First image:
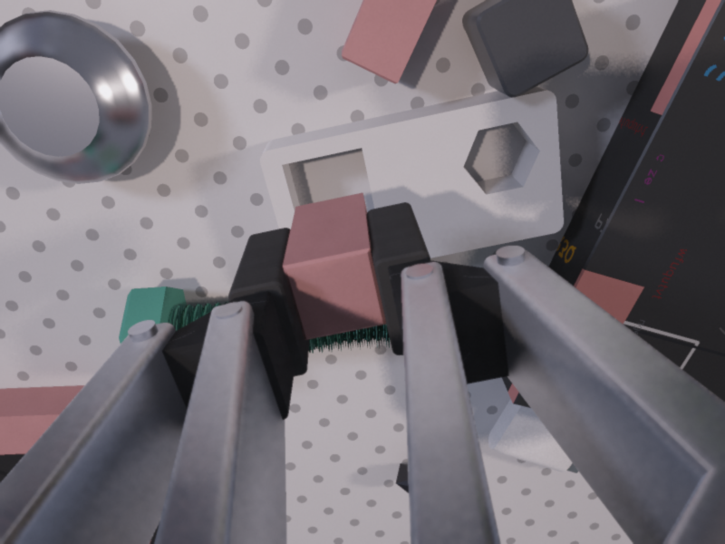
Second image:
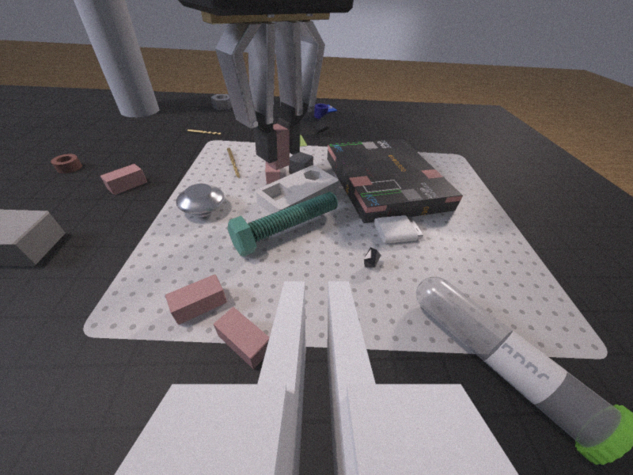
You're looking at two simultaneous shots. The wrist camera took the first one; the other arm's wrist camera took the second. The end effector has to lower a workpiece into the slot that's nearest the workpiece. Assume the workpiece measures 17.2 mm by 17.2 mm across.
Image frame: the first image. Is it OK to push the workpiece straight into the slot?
Yes. It's lined up and straight, so guide it straight in.
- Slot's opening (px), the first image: (330, 195)
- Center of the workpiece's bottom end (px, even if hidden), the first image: (336, 230)
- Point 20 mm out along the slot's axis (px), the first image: (329, 216)
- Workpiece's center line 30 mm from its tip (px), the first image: (336, 281)
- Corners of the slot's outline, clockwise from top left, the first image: (281, 164), (361, 147), (377, 223), (302, 239)
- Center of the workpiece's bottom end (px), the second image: (277, 164)
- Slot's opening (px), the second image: (277, 191)
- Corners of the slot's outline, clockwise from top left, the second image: (261, 190), (279, 182), (293, 192), (275, 200)
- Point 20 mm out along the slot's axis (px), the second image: (276, 175)
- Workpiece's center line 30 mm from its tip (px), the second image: (276, 136)
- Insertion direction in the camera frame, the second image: [-0.05, 0.72, 0.70]
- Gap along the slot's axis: 31.5 mm
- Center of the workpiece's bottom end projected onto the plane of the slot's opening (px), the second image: (278, 190)
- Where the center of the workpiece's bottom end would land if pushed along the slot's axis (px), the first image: (337, 193)
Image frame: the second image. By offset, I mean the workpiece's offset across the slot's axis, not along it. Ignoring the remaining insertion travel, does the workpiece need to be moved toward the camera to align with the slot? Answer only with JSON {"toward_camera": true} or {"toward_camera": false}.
{"toward_camera": true}
